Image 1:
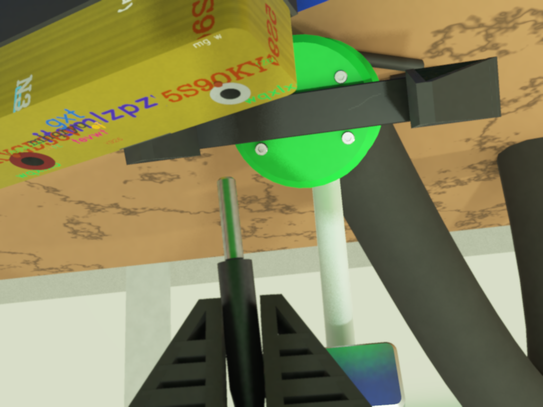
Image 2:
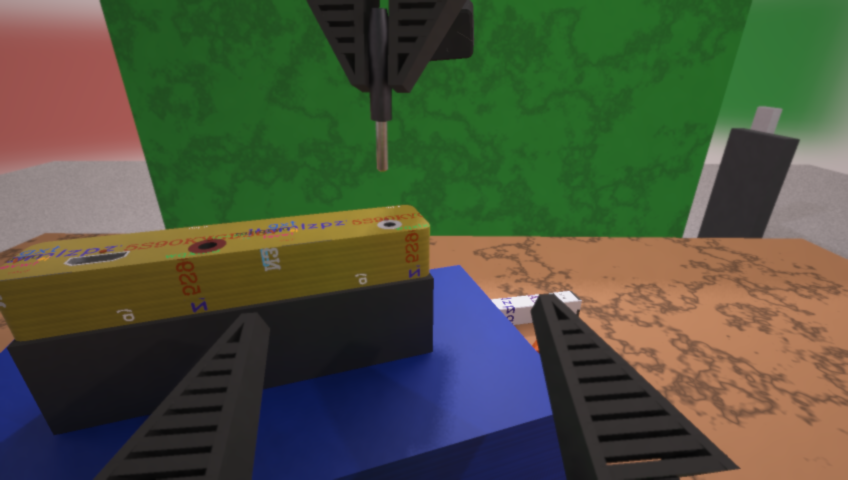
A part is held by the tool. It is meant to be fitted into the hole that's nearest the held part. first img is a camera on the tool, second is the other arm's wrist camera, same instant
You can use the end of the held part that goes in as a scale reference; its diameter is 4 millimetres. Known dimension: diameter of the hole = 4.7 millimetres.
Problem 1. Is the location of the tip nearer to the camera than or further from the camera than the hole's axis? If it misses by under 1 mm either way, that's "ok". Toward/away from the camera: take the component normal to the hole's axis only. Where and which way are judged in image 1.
ok

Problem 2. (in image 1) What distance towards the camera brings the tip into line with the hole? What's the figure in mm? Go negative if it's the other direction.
0

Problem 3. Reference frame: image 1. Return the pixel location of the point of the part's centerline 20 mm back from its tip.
(235, 271)

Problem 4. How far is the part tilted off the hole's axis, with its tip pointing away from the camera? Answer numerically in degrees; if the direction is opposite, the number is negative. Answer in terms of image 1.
-6

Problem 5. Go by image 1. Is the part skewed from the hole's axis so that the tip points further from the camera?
No

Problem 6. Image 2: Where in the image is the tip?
(382, 170)

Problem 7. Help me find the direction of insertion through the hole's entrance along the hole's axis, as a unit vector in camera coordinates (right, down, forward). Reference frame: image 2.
[0.00, 0.91, 0.41]

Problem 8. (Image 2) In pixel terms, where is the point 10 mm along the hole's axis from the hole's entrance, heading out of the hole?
(388, 199)

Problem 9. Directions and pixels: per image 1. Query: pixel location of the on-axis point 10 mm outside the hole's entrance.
(232, 133)

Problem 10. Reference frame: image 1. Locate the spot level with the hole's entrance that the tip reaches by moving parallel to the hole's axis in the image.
(221, 93)

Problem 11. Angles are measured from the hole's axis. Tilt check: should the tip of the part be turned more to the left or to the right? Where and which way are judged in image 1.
right

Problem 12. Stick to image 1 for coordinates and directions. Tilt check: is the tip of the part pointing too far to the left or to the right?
left

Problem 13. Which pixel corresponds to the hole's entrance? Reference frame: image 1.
(230, 93)

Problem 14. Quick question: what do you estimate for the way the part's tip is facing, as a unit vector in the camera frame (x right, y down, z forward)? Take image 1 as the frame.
[-0.12, -0.97, 0.23]

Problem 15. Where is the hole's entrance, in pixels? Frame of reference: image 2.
(389, 224)

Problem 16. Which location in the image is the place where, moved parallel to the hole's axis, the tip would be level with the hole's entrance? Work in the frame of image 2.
(384, 224)

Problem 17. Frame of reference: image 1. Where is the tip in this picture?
(225, 178)

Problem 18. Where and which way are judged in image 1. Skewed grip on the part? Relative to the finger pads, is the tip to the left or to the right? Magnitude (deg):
3° left

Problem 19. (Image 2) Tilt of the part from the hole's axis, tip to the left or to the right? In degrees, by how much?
1° left

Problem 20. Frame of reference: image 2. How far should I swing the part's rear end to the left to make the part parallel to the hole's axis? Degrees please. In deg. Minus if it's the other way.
+1

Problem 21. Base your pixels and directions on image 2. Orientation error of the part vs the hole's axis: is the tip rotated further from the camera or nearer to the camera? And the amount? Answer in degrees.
7° further

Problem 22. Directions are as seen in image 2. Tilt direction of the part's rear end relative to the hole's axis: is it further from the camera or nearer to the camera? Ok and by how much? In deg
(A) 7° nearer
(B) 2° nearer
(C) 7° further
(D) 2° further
A
